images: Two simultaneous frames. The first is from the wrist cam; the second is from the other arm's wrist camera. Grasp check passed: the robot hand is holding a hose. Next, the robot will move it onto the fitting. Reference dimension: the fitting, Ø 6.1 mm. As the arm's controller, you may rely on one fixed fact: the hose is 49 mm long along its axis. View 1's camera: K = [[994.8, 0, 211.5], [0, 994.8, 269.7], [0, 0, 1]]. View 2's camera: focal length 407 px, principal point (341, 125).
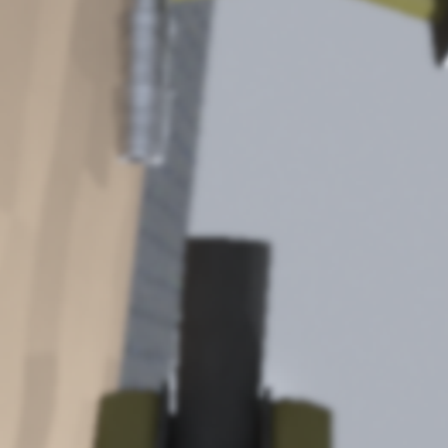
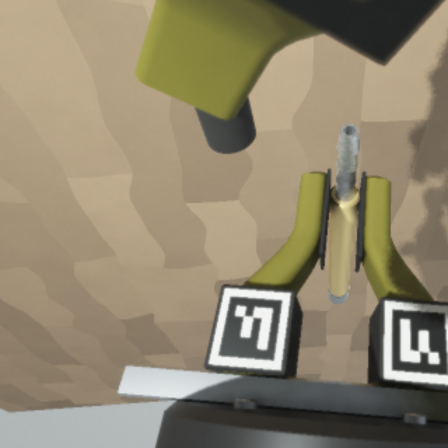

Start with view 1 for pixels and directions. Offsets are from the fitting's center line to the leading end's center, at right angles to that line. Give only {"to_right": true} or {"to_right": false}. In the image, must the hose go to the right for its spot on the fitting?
{"to_right": false}
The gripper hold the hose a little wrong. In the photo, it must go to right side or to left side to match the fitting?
Left side
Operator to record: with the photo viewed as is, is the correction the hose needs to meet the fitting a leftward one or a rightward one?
Leftward
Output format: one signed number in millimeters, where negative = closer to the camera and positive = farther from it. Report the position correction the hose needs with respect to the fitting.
-26.3
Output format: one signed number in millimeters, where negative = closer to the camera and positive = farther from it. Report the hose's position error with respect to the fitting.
26.3
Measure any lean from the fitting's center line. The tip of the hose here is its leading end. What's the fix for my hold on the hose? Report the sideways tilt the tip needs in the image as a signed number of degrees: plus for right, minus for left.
-2.2°
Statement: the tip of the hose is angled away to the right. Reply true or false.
true
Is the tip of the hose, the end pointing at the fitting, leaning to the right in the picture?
Yes
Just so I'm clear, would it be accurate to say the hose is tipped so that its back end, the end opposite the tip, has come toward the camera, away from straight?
No
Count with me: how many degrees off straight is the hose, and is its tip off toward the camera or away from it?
2.3 degrees, toward the camera.
